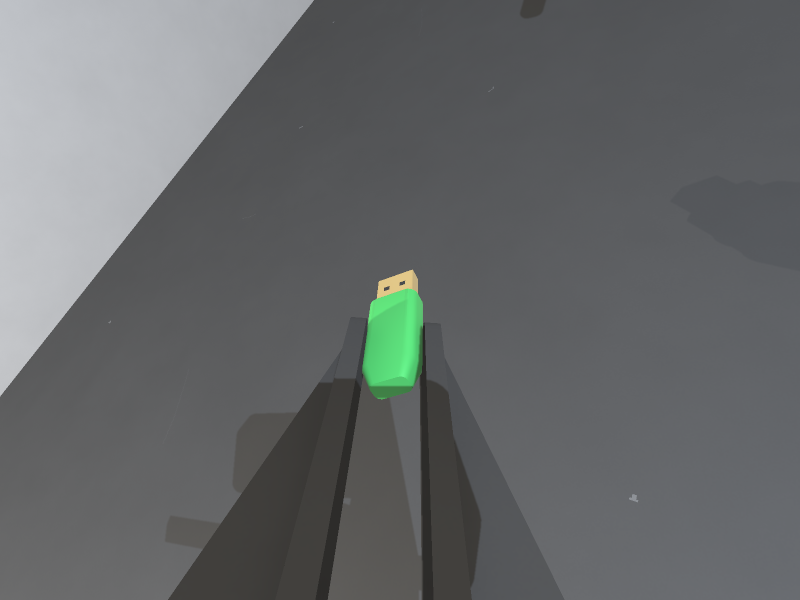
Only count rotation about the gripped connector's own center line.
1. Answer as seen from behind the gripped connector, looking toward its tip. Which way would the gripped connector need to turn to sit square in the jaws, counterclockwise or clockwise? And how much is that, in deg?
28° clockwise

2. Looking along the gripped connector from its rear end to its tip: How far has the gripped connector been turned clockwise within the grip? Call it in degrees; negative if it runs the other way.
-28
